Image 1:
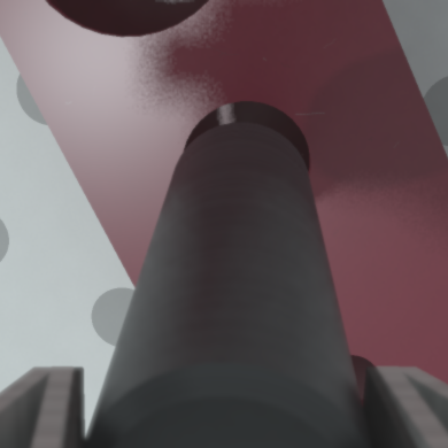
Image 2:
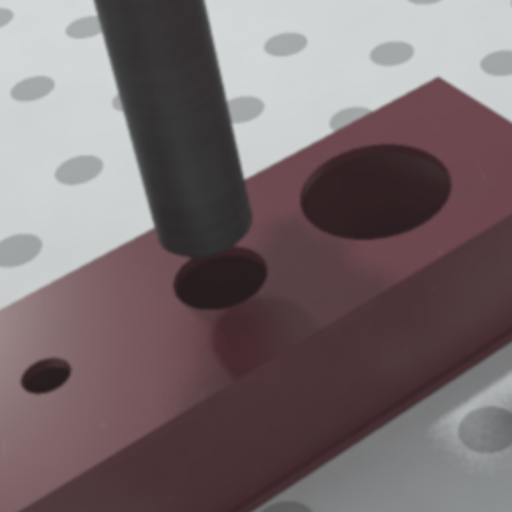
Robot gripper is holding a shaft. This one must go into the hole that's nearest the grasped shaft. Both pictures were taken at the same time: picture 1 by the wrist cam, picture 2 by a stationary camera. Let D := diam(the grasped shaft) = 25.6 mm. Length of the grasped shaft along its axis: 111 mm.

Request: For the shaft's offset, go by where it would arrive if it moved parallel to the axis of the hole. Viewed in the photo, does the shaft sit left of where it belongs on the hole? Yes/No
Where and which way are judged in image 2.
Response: Yes
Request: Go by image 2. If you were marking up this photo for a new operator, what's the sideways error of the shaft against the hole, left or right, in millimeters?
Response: Left, 1 mm
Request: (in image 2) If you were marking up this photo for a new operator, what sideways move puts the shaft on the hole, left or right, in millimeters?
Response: Right, 1 mm
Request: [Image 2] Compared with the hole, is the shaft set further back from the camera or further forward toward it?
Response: Further back
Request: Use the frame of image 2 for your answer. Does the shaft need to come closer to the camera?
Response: Yes.
